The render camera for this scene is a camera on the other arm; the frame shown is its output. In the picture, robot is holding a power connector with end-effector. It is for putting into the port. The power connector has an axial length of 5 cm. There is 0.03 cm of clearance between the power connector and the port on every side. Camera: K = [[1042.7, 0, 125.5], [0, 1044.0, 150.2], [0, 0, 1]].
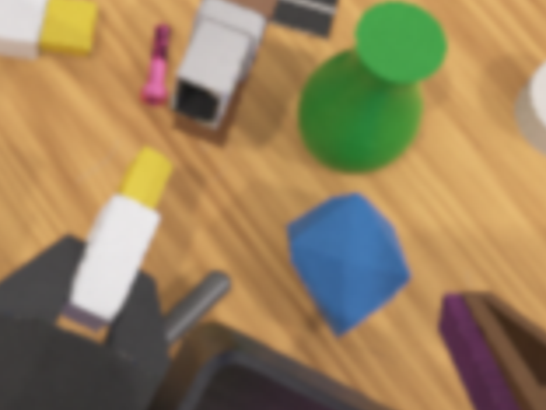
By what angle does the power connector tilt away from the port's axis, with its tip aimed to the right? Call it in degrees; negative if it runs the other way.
0
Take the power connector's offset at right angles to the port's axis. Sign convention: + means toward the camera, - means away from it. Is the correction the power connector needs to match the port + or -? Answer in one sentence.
The correction is +.
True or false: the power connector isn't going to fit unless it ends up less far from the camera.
True
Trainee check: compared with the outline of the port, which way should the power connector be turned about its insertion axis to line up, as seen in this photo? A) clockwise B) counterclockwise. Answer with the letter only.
B
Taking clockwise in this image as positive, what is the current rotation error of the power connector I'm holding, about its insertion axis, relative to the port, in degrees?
+12°
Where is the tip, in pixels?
[151, 163]
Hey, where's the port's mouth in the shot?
[196, 102]
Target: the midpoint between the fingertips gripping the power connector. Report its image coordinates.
[108, 258]
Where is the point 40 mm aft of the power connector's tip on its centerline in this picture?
[97, 285]
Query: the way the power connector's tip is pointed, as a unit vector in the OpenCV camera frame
[0.39, -0.84, 0.39]
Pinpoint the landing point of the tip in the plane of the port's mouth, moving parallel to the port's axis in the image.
[161, 141]
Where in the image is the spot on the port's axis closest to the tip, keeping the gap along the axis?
[186, 126]
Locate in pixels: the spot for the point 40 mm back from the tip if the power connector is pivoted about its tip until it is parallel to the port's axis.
[97, 285]
